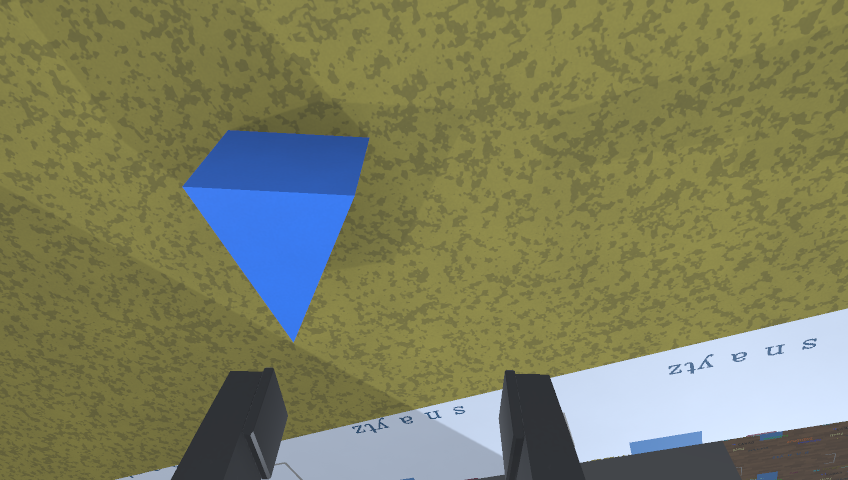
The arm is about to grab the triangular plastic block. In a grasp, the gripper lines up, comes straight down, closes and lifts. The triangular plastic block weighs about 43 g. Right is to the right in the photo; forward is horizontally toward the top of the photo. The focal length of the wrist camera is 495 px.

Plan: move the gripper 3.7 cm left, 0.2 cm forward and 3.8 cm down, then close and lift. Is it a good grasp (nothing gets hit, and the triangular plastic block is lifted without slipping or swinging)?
No

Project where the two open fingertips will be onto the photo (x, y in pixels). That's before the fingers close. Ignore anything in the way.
(184, 269) and (355, 270)

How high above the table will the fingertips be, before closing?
4.2 cm

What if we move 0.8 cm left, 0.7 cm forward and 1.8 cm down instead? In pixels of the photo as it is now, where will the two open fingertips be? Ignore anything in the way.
(264, 307) and (464, 308)

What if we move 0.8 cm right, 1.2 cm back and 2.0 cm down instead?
(338, 356) and (518, 358)

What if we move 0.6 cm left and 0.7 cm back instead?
(262, 410) and (473, 413)

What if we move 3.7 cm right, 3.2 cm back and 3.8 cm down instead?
(444, 354) and (595, 355)
